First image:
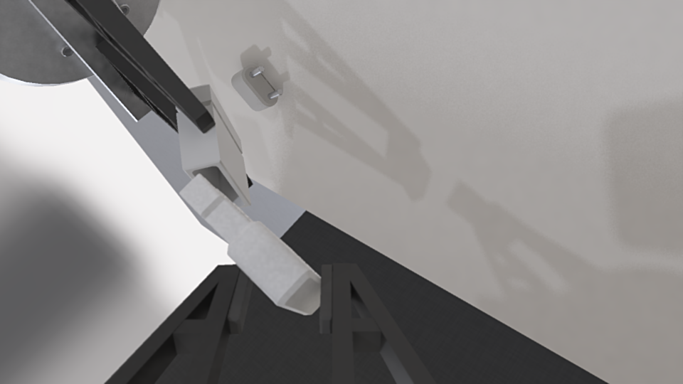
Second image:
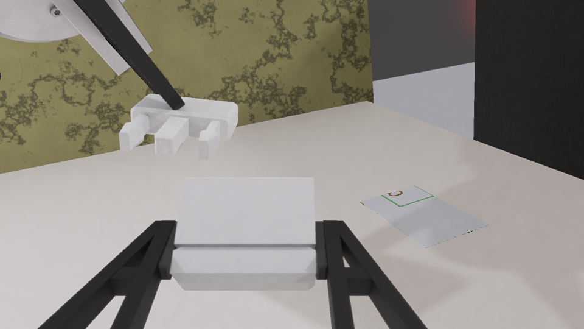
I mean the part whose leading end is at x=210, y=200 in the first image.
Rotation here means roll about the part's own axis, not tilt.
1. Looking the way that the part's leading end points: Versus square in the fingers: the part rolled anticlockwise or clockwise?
Anticlockwise
